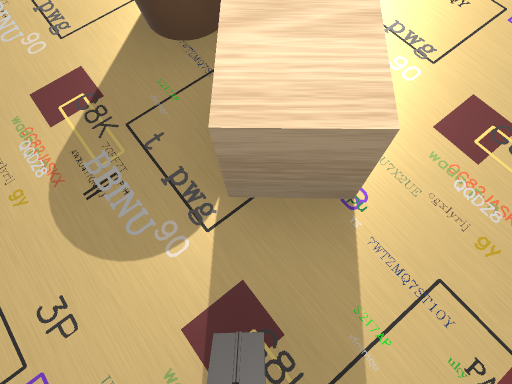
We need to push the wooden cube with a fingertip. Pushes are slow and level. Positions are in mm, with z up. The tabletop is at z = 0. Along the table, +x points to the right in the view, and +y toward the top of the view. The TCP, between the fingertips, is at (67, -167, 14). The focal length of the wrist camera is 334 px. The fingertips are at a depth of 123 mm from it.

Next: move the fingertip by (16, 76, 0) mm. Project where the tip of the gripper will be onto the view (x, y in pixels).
(279, 167)

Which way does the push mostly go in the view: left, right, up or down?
up

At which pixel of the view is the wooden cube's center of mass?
(294, 107)

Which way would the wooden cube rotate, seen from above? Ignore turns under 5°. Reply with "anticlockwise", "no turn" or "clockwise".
no turn

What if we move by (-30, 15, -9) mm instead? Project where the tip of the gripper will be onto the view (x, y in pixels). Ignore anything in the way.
(170, 310)

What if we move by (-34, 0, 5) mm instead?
(145, 353)

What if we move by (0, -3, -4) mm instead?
(241, 360)
